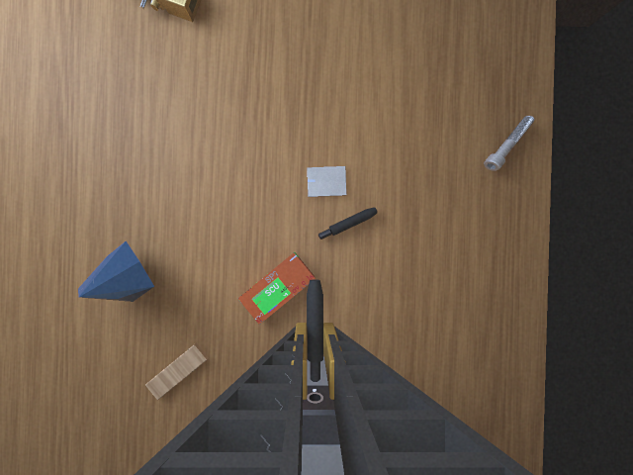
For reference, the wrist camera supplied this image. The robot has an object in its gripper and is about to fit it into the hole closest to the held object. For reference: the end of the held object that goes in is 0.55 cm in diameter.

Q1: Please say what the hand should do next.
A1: It's lined up and straight, so guide it straight in.
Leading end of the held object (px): (315, 380)
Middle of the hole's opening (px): (314, 397)
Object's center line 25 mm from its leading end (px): (315, 331)
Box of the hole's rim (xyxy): [309, 393, 321, 401]
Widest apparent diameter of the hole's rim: 12 px
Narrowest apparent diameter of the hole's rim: 8 px
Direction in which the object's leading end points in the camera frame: [0.00, 1.00, -0.01]
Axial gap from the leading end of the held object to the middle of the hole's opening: 9.2 mm
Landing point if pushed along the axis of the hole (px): (315, 397)
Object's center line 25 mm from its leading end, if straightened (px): (315, 331)
